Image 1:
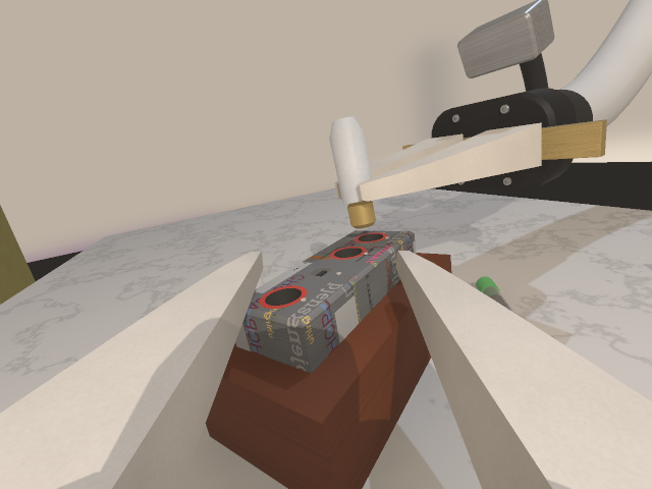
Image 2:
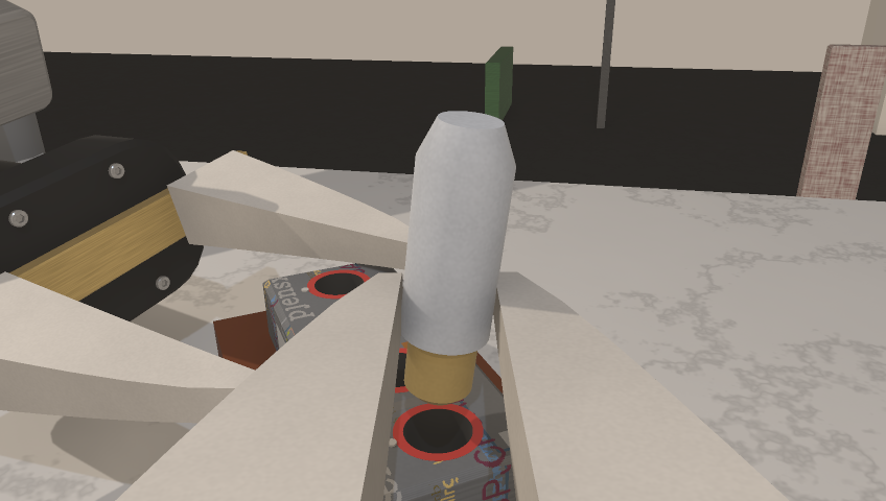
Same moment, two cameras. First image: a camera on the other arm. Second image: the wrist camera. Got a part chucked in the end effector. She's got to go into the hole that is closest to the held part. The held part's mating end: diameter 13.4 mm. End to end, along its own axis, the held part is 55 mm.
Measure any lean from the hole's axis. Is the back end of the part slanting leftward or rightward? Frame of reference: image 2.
It slants rightward.
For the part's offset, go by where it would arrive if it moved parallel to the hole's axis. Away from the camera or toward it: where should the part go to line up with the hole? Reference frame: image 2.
Toward it
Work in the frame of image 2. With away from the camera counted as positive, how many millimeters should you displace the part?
-3.3 mm
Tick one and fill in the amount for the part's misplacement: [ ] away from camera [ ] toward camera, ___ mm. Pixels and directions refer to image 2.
Away from camera, 3.3 mm
